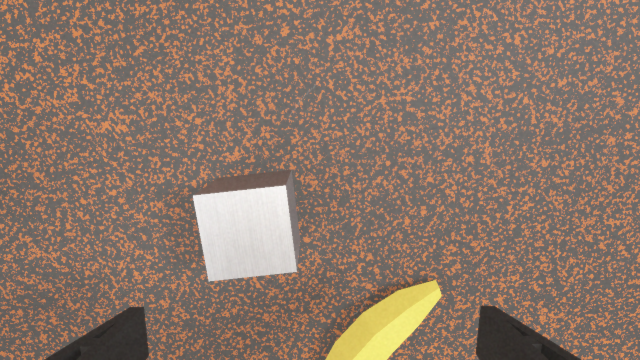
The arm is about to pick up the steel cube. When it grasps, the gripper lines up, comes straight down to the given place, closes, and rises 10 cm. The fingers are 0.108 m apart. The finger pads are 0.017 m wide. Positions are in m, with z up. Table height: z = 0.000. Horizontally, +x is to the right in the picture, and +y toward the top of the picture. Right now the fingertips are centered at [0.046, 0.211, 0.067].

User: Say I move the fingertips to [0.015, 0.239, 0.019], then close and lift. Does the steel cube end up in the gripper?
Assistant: Yes
